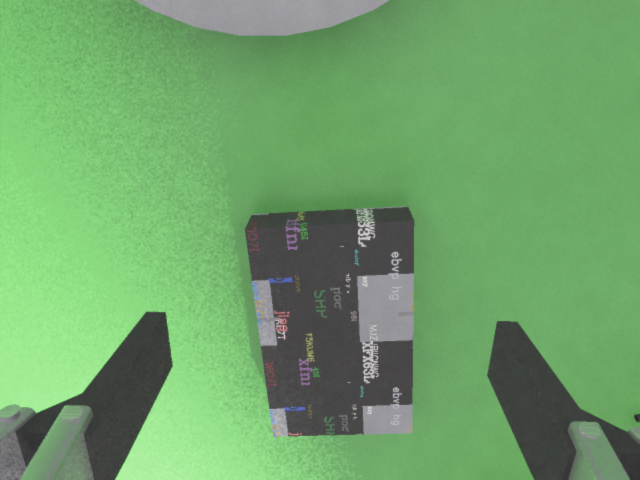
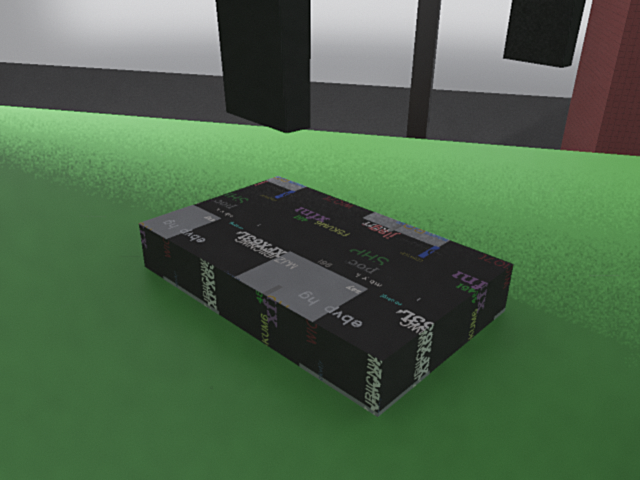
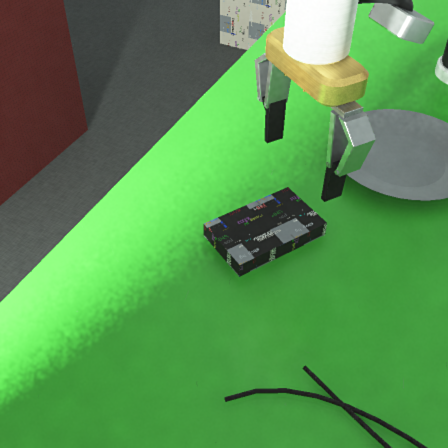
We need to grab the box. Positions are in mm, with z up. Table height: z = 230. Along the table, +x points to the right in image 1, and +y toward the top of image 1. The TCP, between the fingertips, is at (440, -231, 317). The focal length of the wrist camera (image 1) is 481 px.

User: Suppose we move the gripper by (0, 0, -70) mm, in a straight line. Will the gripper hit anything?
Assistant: No.

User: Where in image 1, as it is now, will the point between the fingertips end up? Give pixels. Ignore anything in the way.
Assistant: (331, 258)

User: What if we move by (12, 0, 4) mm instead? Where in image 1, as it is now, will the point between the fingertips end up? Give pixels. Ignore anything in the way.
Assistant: (364, 352)

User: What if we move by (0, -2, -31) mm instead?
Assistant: (330, 304)

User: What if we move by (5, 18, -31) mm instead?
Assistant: (342, 258)

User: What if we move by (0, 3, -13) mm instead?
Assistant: (329, 316)
